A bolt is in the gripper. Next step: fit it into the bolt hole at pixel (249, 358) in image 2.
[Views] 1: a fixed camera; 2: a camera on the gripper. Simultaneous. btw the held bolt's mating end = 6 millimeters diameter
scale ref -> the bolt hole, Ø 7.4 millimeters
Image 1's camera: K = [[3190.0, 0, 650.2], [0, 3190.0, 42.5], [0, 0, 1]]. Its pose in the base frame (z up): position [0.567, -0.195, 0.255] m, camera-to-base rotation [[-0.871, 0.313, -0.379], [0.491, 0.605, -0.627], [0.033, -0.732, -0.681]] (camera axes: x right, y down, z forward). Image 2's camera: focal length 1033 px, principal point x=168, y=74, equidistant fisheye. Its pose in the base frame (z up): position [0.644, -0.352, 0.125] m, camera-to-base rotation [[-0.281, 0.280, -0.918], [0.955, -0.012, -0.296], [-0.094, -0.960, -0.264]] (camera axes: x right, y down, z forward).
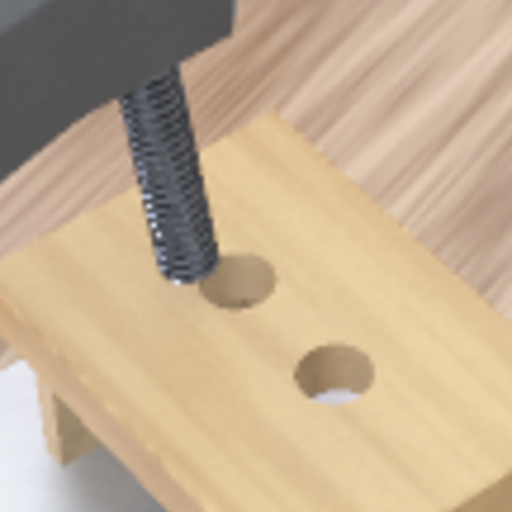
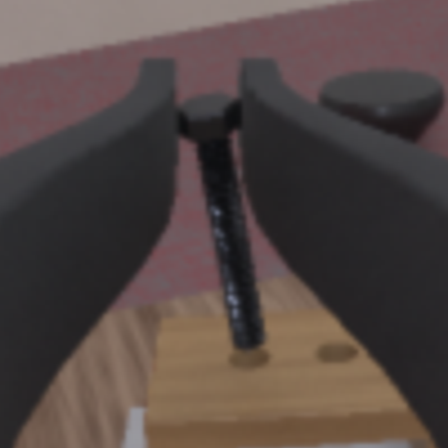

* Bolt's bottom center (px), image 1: x=189, y=263
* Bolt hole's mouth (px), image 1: x=237, y=280
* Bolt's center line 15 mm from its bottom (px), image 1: x=162, y=145
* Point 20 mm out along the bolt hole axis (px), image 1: x=225, y=130
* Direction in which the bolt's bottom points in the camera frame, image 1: [0.07, 0.75, 0.66]
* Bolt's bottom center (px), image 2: x=249, y=342
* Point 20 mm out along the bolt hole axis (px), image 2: x=241, y=255
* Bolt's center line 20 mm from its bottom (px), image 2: x=230, y=238
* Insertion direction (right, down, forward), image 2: [0.09, 0.96, 0.26]
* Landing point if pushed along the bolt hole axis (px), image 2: x=251, y=374
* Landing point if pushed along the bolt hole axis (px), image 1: x=194, y=310

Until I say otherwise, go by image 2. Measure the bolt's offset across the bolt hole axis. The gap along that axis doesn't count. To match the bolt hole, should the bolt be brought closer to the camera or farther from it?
Farther

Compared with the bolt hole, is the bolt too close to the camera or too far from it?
Too close

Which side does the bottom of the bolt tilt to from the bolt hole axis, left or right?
Right

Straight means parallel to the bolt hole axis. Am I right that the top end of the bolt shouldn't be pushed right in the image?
No

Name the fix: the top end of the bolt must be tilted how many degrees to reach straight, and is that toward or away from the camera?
3 degrees away from the camera

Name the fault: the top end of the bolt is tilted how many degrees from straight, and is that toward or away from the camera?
3 degrees toward the camera

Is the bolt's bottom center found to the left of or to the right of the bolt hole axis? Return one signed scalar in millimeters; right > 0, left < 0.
+0.3
